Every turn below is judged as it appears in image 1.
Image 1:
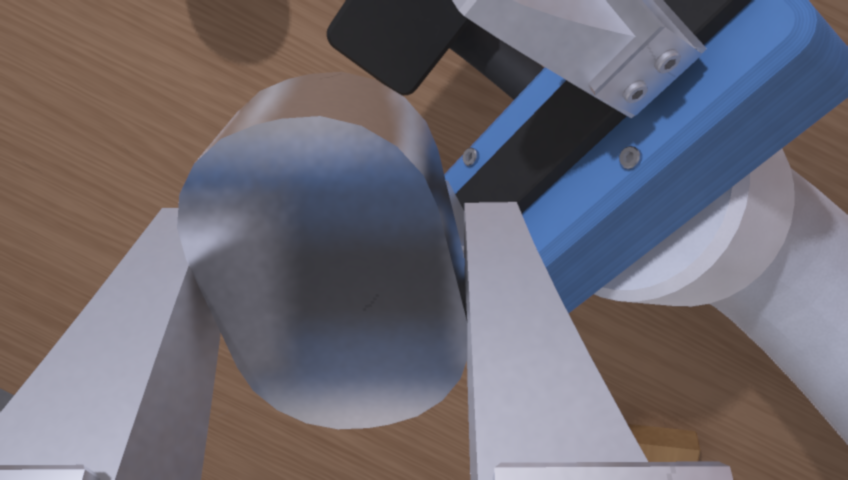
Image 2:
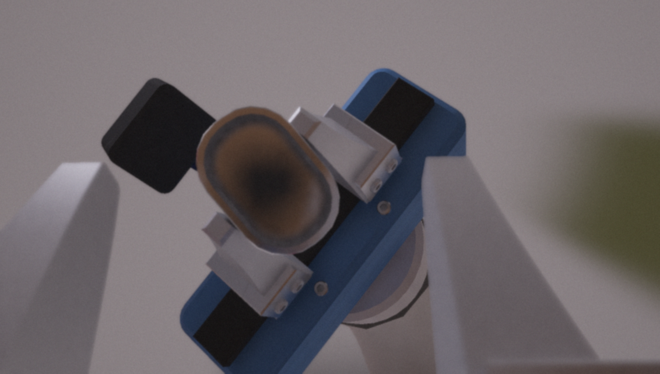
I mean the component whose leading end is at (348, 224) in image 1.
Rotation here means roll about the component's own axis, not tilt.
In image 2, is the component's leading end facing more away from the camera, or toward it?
Toward
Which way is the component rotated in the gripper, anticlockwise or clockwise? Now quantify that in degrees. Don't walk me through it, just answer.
Anticlockwise, 12 deg
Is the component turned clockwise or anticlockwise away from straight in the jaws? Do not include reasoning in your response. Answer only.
Anticlockwise
